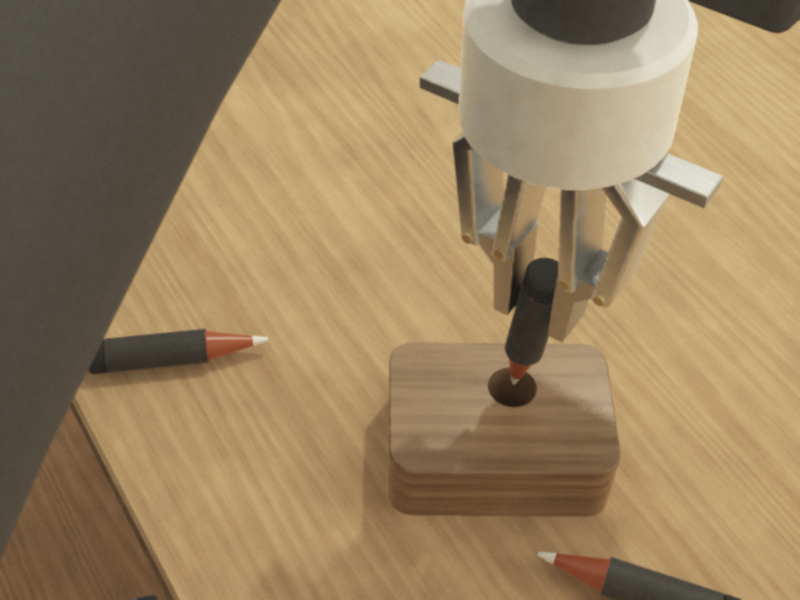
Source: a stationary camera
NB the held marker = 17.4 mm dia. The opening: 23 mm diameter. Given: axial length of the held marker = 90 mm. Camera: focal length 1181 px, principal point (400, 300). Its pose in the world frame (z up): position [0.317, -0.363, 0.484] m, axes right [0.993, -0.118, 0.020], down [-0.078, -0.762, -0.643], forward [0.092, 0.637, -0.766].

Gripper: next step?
Tilt the held marker's rear end 4.1° to the left and 6.0° further from the camera, pivoting on its leading end. Then guide it straight in.

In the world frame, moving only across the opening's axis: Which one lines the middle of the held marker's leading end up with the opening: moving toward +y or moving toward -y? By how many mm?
-y, 1.5 mm

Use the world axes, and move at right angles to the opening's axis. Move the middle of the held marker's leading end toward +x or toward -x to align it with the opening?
-x

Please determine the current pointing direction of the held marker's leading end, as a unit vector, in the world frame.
[-0.04, 0.12, -0.99]

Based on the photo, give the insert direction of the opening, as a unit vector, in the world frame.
[0.00, 0.00, -1.00]
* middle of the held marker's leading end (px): (513, 382)
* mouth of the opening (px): (512, 387)
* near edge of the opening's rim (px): (509, 406)
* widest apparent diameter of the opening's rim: 49 px
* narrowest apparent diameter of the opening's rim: 39 px
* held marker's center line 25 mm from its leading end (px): (522, 355)
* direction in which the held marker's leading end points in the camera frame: [-0.07, 0.55, 0.83]
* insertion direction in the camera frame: [-0.02, 0.64, 0.77]
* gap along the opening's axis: 1.2 mm
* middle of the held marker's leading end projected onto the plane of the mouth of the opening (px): (513, 384)
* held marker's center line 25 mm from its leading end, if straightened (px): (518, 349)
